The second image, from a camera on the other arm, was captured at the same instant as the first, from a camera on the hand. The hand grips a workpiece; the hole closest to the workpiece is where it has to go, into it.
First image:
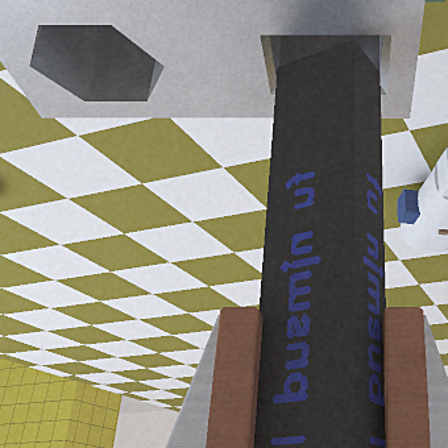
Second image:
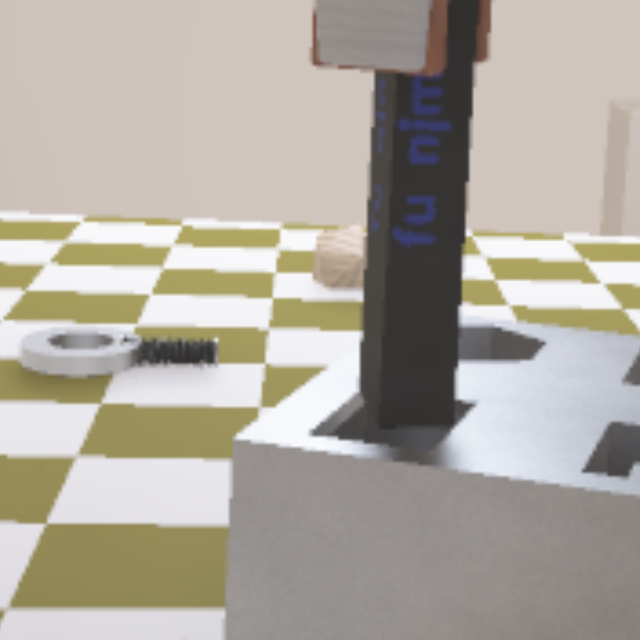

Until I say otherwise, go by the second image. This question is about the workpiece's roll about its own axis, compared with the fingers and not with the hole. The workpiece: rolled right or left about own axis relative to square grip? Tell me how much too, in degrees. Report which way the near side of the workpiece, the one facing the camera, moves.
Right, 28 degrees
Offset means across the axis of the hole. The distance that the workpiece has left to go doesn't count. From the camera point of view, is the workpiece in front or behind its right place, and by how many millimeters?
In front, 0.9 mm
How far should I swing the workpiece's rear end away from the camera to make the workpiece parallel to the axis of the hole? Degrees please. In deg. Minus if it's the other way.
0
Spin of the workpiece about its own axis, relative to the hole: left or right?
Right
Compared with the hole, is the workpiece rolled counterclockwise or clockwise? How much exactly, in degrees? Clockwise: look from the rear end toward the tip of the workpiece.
Counterclockwise, 28 degrees
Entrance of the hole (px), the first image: (327, 66)
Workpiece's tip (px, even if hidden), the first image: (329, 68)
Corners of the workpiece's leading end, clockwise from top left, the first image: (280, 66), (353, 39), (377, 70), (307, 93)
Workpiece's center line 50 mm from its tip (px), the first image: (323, 283)
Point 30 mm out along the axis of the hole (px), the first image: (324, 183)
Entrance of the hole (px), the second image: (395, 417)
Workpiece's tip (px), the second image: (404, 409)
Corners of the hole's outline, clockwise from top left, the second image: (319, 432), (368, 391), (465, 404), (426, 447)
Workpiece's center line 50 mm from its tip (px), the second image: (421, 105)
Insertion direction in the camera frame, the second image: [-0.06, 0.99, 0.11]
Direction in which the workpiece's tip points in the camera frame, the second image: [-0.06, 0.99, 0.11]
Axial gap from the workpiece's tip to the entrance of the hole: 1.7 mm
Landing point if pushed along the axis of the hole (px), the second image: (404, 419)
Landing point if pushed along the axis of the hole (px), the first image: (329, 62)
